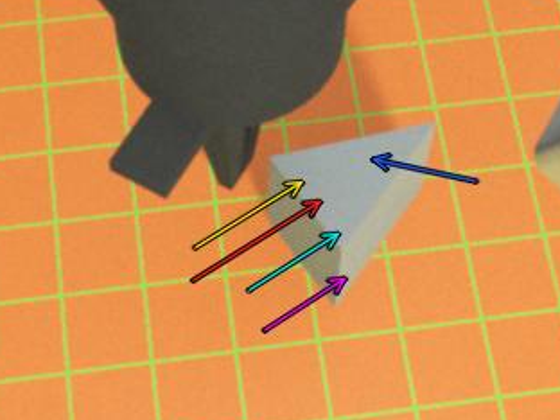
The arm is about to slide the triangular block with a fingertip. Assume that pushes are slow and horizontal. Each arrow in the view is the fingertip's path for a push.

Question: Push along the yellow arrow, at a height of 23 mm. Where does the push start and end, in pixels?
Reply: From (195, 247) to (301, 182)

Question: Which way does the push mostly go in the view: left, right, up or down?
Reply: right

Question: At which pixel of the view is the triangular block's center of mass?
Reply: (345, 208)

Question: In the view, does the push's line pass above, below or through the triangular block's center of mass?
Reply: Above it

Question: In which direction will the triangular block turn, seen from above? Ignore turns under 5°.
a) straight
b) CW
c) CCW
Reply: b
